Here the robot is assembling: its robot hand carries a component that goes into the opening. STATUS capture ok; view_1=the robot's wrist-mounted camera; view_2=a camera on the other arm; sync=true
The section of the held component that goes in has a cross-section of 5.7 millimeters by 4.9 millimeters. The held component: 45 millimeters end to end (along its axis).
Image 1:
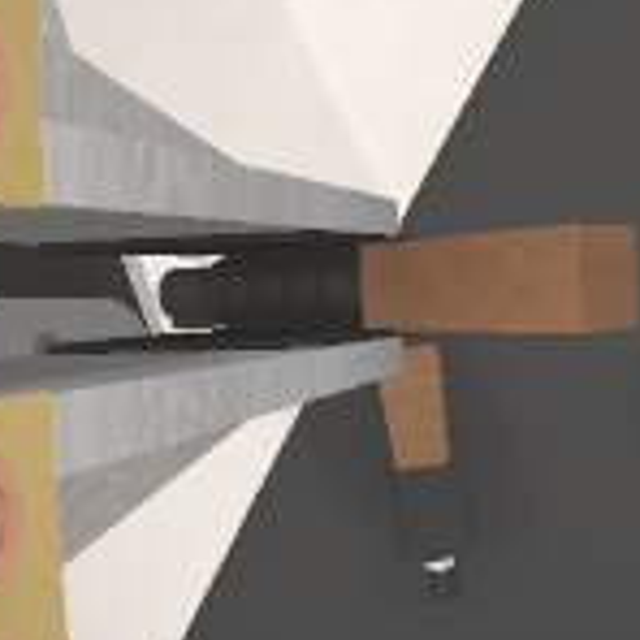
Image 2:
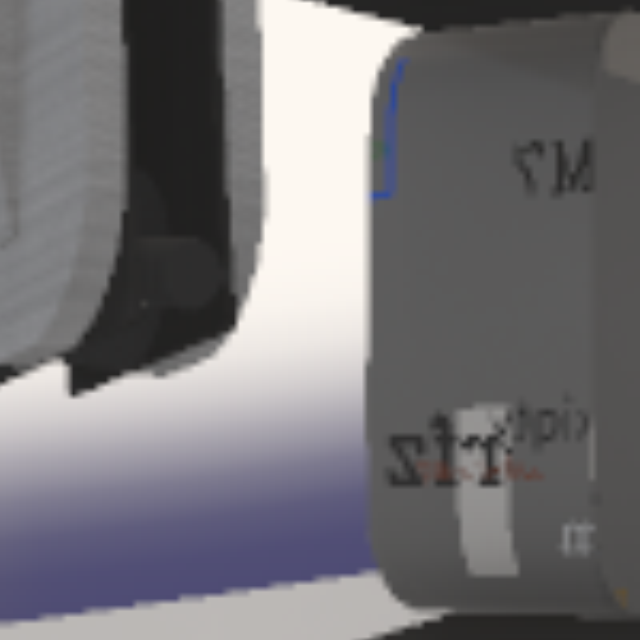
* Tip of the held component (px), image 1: (173, 294)
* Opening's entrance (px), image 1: (51, 355)
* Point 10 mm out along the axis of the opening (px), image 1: (124, 323)
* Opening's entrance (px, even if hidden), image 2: (421, 318)
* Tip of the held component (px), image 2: (193, 273)
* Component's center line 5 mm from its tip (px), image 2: (155, 271)
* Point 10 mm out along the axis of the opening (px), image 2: (296, 323)
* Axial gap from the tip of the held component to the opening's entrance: 19 mm
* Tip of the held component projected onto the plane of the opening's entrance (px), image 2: (423, 260)
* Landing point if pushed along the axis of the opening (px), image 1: (29, 358)

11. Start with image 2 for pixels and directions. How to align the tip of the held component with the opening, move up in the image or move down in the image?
Down

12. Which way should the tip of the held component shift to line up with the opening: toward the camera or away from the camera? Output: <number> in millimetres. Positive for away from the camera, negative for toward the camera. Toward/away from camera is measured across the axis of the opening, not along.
-1

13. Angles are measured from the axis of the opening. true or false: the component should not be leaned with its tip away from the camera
false
